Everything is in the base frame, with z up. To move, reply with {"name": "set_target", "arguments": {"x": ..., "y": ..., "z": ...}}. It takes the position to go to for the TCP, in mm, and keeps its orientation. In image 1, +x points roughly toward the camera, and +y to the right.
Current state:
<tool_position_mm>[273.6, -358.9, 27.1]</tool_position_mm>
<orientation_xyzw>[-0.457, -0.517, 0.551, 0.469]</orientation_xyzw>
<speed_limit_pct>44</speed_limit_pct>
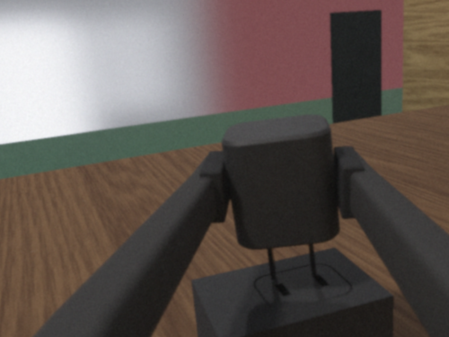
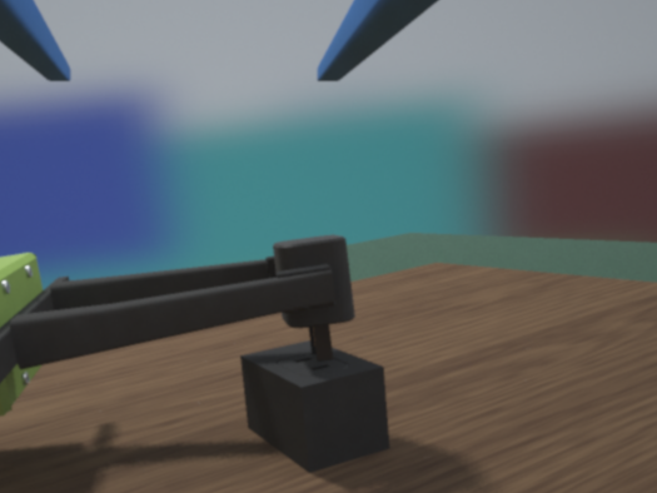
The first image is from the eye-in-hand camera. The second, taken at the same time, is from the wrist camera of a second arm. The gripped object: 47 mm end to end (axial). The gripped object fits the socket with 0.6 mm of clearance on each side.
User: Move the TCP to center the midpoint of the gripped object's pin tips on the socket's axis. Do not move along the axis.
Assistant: {"name": "set_target", "arguments": {"x": 278.1, "y": -355.9, "z": 27.1}}
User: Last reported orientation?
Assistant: [-0.457, -0.517, 0.551, 0.469]
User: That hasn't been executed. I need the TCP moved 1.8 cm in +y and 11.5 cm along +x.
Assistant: {"name": "set_target", "arguments": {"x": 388.6, "y": -340.9, "z": 27.1}}
